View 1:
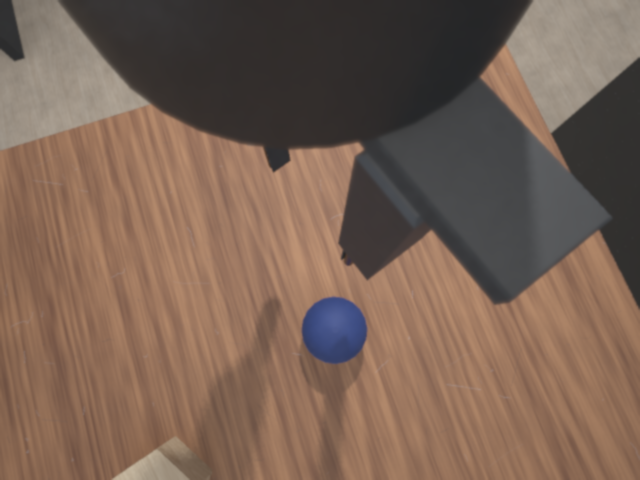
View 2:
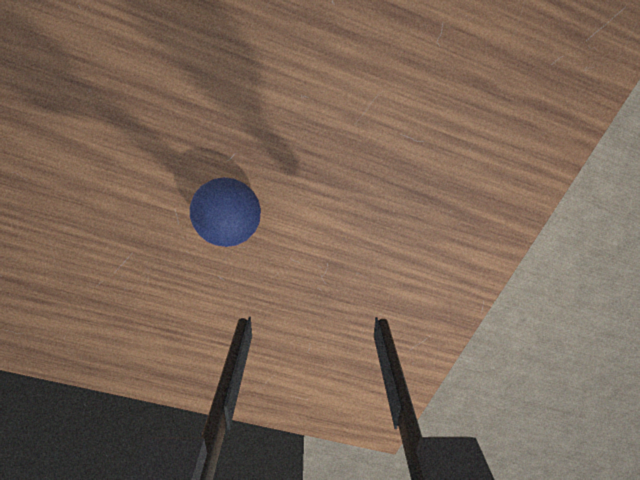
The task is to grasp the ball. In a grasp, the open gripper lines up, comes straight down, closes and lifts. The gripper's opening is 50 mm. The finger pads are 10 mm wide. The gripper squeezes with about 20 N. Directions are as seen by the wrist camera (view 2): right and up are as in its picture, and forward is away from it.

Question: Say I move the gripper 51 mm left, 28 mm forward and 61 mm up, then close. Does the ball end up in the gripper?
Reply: No
